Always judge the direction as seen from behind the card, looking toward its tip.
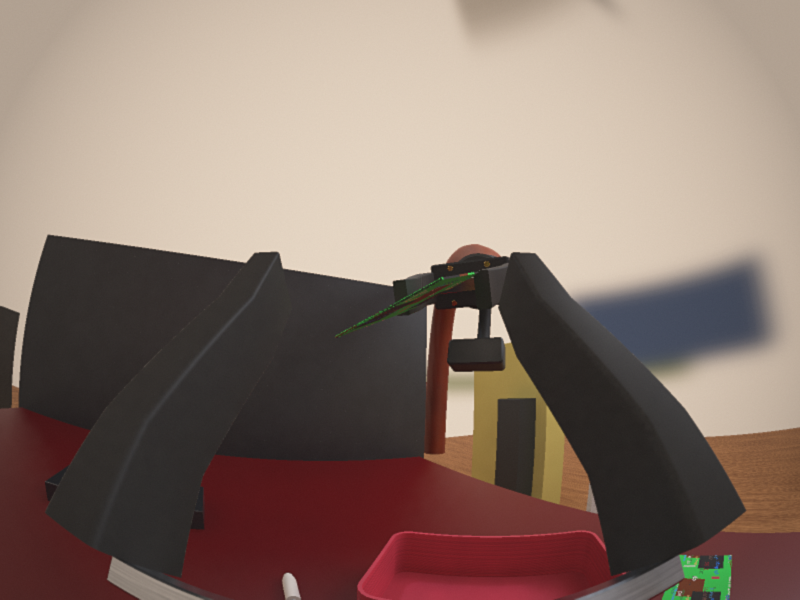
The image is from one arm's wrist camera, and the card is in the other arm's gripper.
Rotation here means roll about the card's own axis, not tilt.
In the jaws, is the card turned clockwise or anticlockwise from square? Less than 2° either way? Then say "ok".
Clockwise
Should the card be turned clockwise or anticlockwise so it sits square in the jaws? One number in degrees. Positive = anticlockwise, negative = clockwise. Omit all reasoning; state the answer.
21
